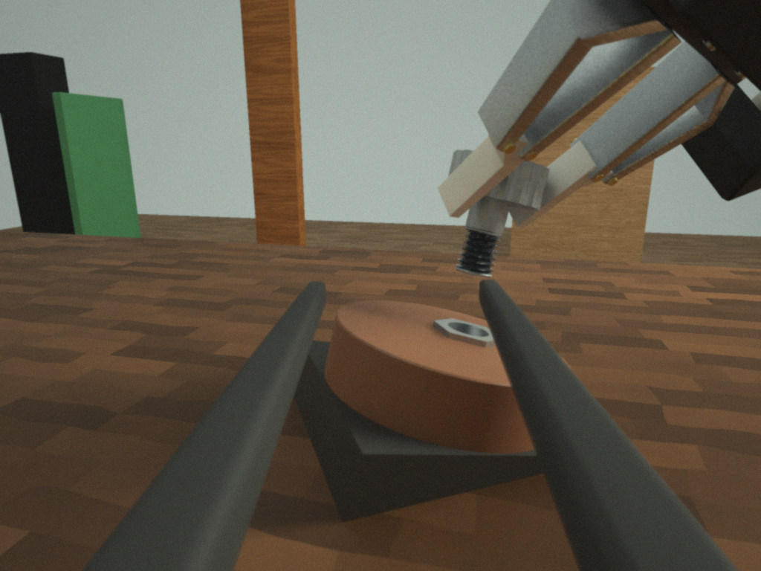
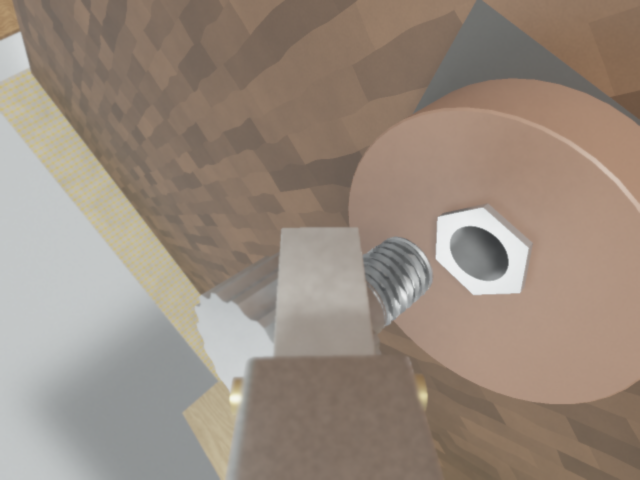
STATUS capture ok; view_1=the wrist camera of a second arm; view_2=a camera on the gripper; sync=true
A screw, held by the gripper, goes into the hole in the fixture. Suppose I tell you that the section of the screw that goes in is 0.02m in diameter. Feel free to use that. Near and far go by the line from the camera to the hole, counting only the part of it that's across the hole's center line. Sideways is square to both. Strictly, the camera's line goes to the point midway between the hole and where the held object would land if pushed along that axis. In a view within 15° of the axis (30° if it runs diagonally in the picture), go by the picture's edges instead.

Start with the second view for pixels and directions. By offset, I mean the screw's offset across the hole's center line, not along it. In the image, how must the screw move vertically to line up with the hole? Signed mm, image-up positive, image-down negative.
-12.6 mm
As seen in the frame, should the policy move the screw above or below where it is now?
Below
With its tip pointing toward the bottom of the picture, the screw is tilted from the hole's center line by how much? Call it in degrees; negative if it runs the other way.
2
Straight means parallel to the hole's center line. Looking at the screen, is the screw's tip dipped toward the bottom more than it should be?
Yes
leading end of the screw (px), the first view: [473, 273]
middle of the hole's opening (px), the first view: [468, 329]
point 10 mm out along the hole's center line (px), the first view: [473, 310]
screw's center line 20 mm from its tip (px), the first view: [482, 235]
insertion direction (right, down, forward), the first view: [-0.21, 0.96, 0.19]
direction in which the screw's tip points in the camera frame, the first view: [-0.21, 0.97, 0.15]
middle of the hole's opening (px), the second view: [477, 254]
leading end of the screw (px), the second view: [406, 264]
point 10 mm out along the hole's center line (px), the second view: [462, 269]
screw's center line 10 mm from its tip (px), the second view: [386, 281]
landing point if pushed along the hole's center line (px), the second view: [453, 223]
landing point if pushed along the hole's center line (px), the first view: [461, 321]
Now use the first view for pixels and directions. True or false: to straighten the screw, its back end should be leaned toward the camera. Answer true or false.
true
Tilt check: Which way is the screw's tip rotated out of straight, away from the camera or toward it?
The tip is rotated 2° toward the camera.
